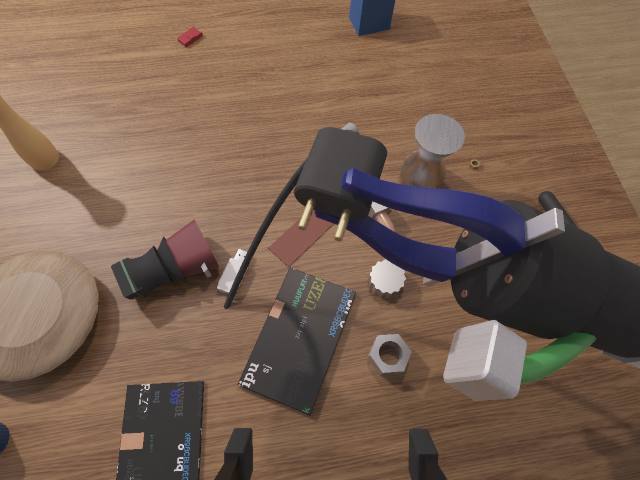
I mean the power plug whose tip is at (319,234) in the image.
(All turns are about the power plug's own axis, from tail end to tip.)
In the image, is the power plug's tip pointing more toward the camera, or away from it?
Toward
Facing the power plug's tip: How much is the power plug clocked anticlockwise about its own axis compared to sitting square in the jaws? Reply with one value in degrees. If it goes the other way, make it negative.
23.1
